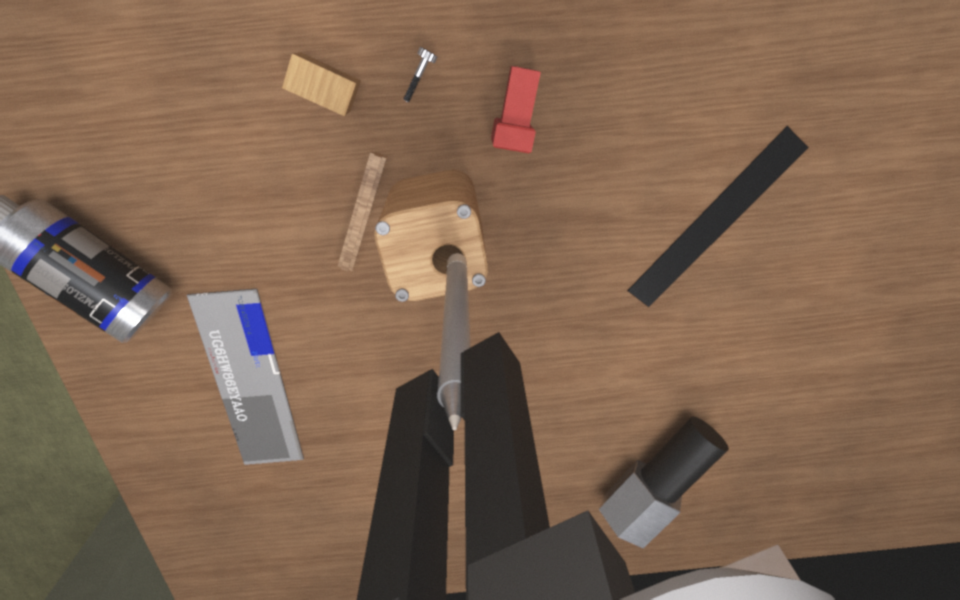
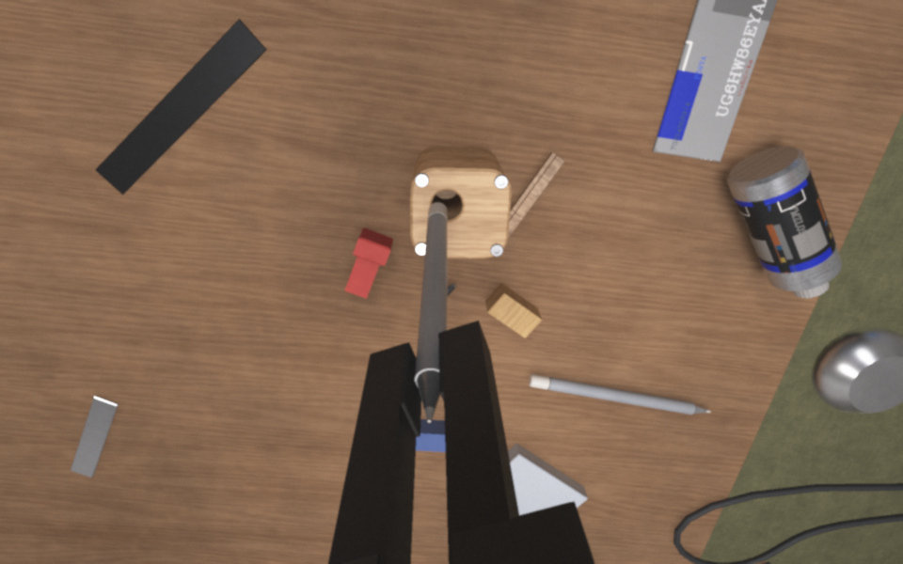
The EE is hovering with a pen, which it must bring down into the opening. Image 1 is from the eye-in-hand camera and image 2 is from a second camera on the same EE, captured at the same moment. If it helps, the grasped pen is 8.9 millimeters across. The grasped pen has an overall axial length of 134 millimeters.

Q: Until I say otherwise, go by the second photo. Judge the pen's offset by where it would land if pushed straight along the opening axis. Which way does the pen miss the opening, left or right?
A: left

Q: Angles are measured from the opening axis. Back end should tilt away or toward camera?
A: toward

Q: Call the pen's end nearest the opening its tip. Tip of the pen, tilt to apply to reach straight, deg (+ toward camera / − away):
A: -6.2°
